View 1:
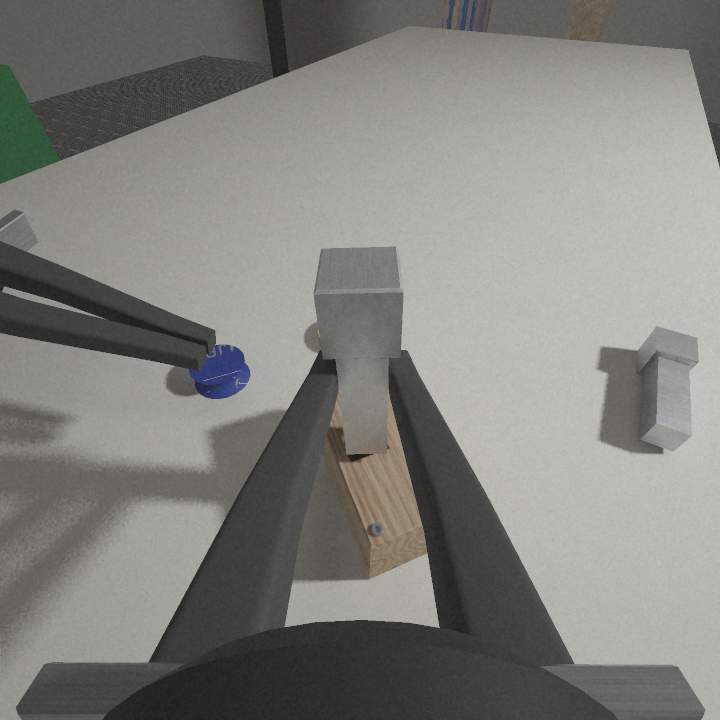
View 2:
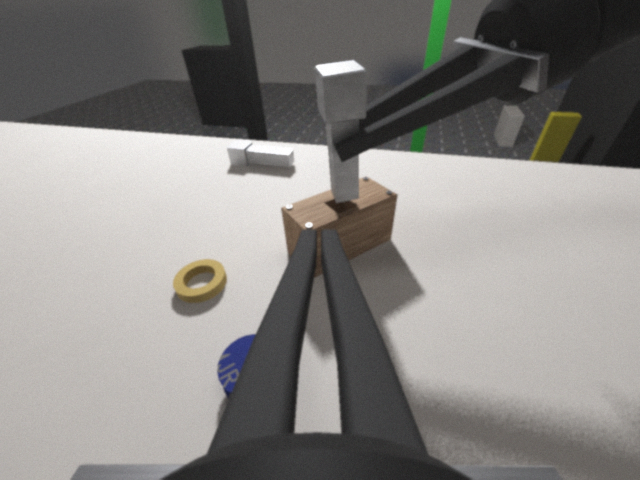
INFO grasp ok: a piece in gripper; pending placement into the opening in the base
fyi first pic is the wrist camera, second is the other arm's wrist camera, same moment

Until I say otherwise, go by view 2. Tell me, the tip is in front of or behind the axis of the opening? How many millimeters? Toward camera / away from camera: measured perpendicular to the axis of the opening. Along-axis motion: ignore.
behind, 2.9 mm

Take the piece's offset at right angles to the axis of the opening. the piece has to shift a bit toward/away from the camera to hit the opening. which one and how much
toward, 2.9 mm

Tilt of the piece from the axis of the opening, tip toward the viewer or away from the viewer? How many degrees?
away, 3°

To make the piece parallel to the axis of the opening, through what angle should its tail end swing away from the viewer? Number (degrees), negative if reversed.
+3

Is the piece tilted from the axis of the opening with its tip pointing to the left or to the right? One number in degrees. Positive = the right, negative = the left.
+3

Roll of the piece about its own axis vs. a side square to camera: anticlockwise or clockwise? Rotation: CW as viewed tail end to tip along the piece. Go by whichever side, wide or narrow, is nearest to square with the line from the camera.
anticlockwise

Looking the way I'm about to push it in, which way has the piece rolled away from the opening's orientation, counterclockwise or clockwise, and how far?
Clockwise, 22°.
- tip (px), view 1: (366, 437)
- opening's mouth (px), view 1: (362, 438)
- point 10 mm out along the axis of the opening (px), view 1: (362, 428)
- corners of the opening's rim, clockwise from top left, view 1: (338, 429), (372, 417), (388, 448), (351, 461)
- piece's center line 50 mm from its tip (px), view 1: (363, 365)
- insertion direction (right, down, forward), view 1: [0.00, 0.67, 0.74]
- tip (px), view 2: (344, 194)
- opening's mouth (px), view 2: (340, 204)
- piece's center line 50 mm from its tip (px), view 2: (342, 137)
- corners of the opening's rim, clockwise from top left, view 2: (324, 202), (343, 195), (357, 205), (338, 213)
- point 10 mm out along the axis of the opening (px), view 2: (340, 194)
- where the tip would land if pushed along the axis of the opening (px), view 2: (344, 202)
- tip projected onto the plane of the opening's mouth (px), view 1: (366, 445)
